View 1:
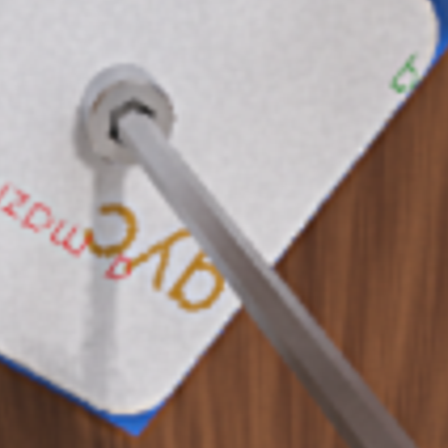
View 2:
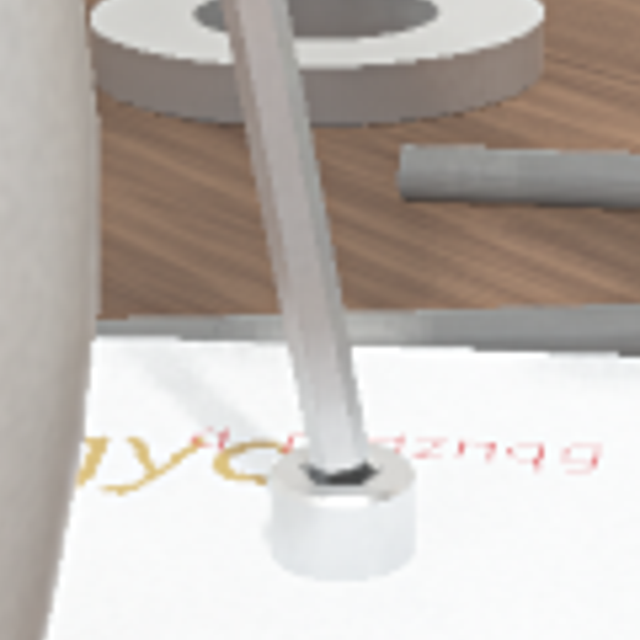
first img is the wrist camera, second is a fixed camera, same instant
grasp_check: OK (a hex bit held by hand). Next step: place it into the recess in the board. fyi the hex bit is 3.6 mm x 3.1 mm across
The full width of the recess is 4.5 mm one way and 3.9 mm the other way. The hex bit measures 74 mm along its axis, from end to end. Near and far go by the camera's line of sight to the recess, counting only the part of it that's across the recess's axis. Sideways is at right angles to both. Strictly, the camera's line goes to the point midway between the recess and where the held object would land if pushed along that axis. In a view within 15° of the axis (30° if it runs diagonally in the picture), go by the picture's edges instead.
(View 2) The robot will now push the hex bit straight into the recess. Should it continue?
No. Tilt the hex bit's back end 9° right, pivoting on its tip. Twist it 12° clockwise, as seen from its back end. Then slide it straight in.
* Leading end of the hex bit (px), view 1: (132, 126)
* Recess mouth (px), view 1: (131, 124)
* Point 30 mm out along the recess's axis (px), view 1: (204, 245)
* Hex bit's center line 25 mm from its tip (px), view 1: (225, 246)
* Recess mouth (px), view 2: (341, 468)
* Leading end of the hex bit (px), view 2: (341, 462)
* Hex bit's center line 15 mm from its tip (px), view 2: (296, 227)
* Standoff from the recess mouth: 0.4 mm
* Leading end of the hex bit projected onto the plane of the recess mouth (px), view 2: (341, 468)
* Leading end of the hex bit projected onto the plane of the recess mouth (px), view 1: (132, 124)
